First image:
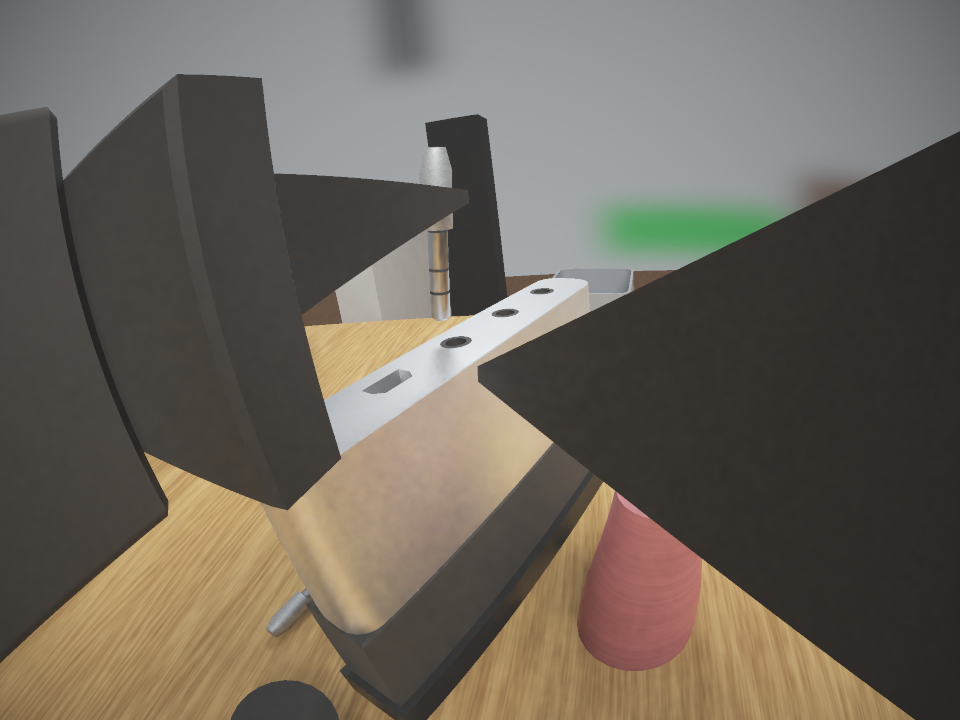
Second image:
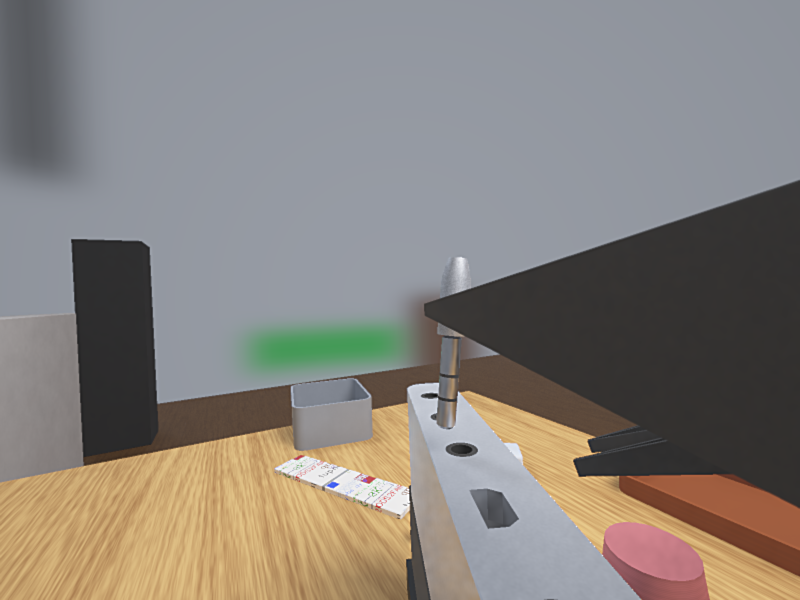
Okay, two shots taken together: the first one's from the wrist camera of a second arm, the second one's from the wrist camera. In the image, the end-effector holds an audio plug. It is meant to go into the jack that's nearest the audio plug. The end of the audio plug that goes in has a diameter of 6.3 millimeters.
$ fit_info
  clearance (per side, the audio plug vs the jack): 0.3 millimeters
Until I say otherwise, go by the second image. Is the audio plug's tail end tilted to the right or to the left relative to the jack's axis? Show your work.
Lower end at (445, 426)
50 mm back along its center line: (456, 274)
If it were straight, that would be at (439, 273)
The difference has a component of 16.6 px to the right
At about 3.09 px/mm, that's 16.6 / 3.09 = 5.4 mm
Its tail end leans asin(5.4 / 50) = 6° that way, so its lower end points to the left
Answer: right
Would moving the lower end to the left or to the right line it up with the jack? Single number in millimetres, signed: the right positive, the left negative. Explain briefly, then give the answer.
Lower end at (445, 426), jack at (461, 449)
Gap along the axis ≈ 7.7 mm
Pushed straight in, it lands at (446, 450)
Its miss has a component of 15.1 px to the left
Scale that way ≈ 3.1 px/mm
Offset = 15.1 / 3.1 = 4.9 mm
Answer: 4.9
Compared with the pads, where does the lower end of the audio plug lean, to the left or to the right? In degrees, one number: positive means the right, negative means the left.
-7
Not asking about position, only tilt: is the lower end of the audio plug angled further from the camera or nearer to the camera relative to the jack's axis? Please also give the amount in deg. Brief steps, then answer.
If it were straight, the audio plug would be seen about 69° from end-on
It's seen about 72° from end-on
Its tail end leans 72 - 69 = 3° further from the camera, so its lower end points nearer to the camera
Answer: nearer, 3°
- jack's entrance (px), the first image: (455, 342)
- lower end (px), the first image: (441, 318)
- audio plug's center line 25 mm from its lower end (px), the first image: (437, 243)
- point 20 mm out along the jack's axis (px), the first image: (447, 283)
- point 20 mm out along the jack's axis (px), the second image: (459, 388)
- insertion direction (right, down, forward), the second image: [0.04, 1.00, 0.01]
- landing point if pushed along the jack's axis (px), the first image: (444, 340)
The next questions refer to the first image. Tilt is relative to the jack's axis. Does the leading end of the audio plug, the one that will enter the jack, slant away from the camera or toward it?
away
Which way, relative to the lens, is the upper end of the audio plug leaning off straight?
Toward the lens
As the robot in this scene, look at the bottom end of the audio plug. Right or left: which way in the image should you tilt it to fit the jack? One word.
right
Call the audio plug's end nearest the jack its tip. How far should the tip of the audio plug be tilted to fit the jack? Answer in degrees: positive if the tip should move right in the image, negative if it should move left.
+6°
